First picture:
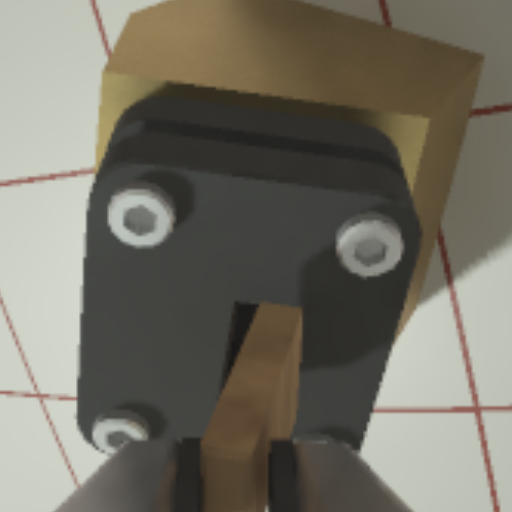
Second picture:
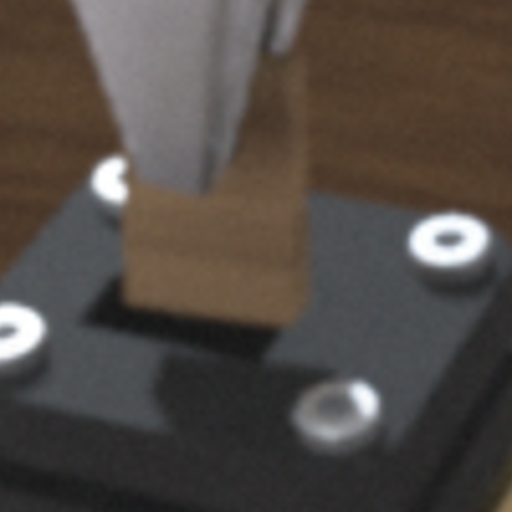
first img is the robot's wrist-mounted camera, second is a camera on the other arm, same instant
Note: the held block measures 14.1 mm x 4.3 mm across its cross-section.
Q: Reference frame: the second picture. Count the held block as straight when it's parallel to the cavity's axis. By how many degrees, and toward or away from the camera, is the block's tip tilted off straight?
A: 11.2 degrees, toward the camera.

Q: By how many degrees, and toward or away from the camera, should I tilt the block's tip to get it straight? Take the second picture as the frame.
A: 11.2 degrees, away from the camera.

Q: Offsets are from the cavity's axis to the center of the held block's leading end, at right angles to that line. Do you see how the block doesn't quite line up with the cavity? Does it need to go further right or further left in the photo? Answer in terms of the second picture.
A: It needs to go further left.

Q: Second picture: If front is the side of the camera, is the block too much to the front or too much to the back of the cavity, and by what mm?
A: Too much to the front, 3.8 mm.

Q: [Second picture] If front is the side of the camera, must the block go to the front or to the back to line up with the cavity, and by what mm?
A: To the back, 3.8 mm.

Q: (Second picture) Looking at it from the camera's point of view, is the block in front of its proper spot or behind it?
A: front

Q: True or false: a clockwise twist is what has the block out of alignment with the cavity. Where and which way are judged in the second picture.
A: False

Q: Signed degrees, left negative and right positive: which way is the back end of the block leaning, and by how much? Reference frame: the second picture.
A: +6.4°

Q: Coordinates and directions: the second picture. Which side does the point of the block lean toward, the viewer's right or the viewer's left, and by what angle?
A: The viewer's left, 6.4°

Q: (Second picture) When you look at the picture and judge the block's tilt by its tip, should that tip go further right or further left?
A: The tip should go further right.
